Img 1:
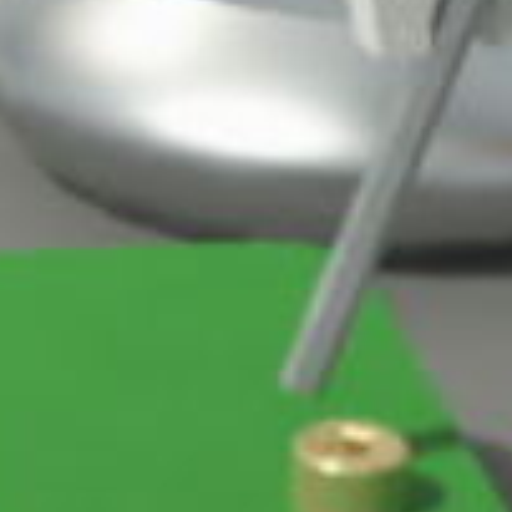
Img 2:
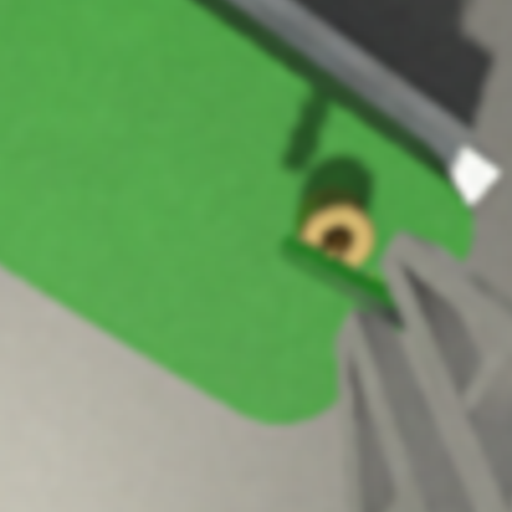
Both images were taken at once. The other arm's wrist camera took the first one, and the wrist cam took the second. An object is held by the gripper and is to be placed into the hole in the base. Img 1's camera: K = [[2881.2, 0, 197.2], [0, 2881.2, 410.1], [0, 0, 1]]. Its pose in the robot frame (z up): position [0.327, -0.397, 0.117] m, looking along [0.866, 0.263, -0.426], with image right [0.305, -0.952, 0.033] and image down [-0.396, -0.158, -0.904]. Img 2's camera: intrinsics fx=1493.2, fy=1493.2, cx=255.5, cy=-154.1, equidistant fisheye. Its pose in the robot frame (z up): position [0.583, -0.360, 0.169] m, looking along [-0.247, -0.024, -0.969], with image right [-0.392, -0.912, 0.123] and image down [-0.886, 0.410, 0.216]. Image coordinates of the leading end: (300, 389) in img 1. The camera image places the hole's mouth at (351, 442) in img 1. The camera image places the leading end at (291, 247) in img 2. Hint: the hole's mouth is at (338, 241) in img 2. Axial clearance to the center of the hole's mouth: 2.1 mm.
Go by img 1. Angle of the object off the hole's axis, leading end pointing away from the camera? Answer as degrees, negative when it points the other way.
-6
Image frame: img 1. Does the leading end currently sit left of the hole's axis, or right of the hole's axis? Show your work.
Leading end at (300, 389), hole at (351, 442)
Gap along the axis ≈ 2.1 mm
Pushed straight in, it lands at (299, 416)
Its miss has a component of 53.3 px left
Scale that way ≈ 14.15 px/mm
Offset = 53.3 / 14.15 = 3.8 mm
So: left
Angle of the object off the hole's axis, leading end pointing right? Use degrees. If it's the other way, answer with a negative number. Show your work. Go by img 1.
Leading end at (300, 389)
20 mm back along its center line: (406, 134)
If it were straight, that would be at (314, 123)
The difference has a component of 92.8 px right
At about 14.63 px/mm, that's 92.8 / 14.63 = 6.3 mm
Its tail end leans asin(6.3 / 20) = 18° that way, so its leading end points left
So: -18
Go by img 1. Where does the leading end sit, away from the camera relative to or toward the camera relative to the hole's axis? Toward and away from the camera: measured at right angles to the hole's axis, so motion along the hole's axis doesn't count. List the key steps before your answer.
Img 1: leading end at (300, 389), hole at (351, 442)
Img 2: leading end at (291, 247), hole at (338, 241)
Let g be the gap along the axis, d the offset away from img 1's camera, and s the offset to the right in img 1
s ≈ -3.8 mm
In img 1 it looks 3.5 mm out along the axis: 0.9 g + 0.43 d = 3.5
In img 2 it looks -1.1 mm out along the axis: 0.49 g - 0.83 d - 0.27 s = -1.1
Solving: g = 2.1 mm, d = 3.8 mm
So: away
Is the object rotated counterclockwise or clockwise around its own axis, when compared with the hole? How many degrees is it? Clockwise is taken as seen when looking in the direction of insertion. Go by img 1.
Can't tell exactly from this view: somewhere between 21 degrees clockwise and 23 degrees counterclockwise. I'd look again from closer, or from another side.
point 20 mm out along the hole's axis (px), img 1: (367, 174)
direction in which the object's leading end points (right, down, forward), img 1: [-0.35, 0.87, 0.33]
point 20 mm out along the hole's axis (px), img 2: (374, 337)
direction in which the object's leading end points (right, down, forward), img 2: [-0.31, 0.06, 0.95]
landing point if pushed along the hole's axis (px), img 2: (288, 238)
